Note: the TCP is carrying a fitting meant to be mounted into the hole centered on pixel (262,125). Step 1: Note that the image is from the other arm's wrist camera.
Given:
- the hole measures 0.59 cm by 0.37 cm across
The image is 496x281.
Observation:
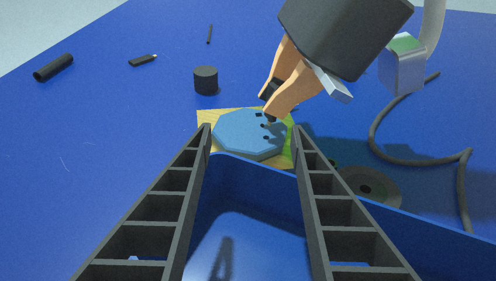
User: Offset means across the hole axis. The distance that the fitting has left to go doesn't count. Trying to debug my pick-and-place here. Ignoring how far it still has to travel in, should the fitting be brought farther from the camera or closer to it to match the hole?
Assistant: Farther

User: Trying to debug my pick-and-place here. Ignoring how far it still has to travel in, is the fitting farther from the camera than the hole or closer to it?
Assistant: Closer

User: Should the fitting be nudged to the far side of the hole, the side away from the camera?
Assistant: Yes

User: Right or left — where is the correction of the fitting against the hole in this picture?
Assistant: Left

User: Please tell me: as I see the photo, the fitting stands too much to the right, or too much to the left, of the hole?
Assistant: Too much to the right

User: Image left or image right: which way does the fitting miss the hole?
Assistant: Image right
